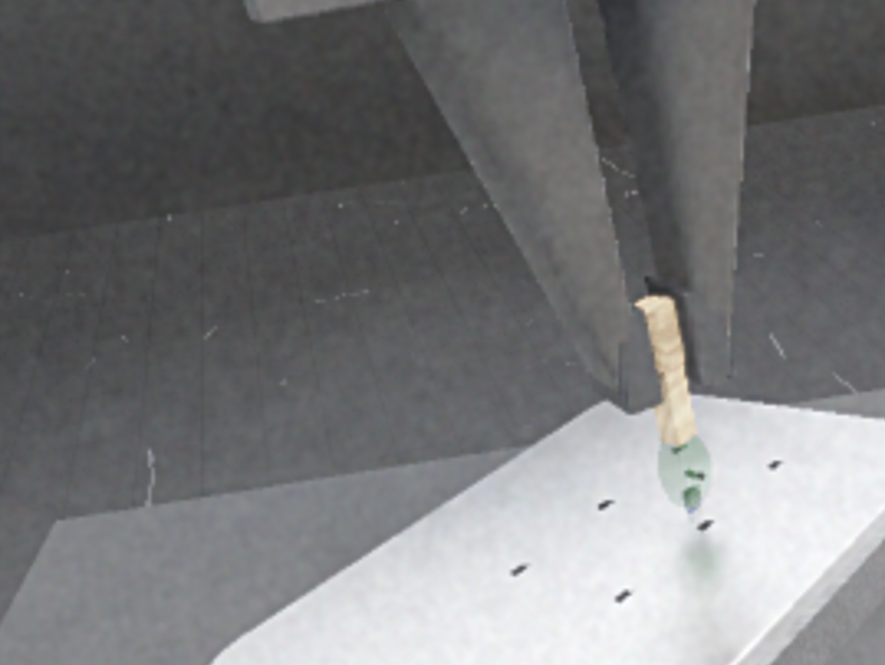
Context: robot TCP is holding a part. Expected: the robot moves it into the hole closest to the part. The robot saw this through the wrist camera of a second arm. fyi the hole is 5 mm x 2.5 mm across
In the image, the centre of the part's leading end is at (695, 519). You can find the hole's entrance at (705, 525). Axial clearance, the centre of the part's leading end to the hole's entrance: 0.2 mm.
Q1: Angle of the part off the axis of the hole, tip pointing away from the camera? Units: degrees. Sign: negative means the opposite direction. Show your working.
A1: If it were straight, the part would be seen about 61° from end-on
It's seen about 59° from end-on
Its rear end leans 61 - 59 = 2° toward the camera, so its tip points away from the camera
Answer: 2
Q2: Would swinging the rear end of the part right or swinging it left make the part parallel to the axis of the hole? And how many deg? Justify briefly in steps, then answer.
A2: Tip at (695, 519)
50 mm back along its center line: (653, 317)
If it were straight, that would be at (651, 314)
The difference has a component of 1.3 px right
At about 4.84 px/mm, that's 1.3 / 4.84 = 0.3 mm
Its rear end leans asin(0.3 / 50) = 0° that way
Answer: 0°
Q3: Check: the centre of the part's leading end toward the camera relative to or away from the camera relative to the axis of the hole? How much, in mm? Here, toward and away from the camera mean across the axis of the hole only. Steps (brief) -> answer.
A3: Tip at (695, 519), hole at (705, 525)
Gap along the axis ≈ 0.2 mm
Pushed straight in, it lands at (695, 519)
Its miss has a component of 6.9 px away from the camera
Scale that way ≈ 2.17 px/mm
Offset = 6.9 / 2.17 = 3.2 mm
Answer: Away, 3.2 mm
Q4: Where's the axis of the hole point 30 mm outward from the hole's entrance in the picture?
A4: (680, 405)
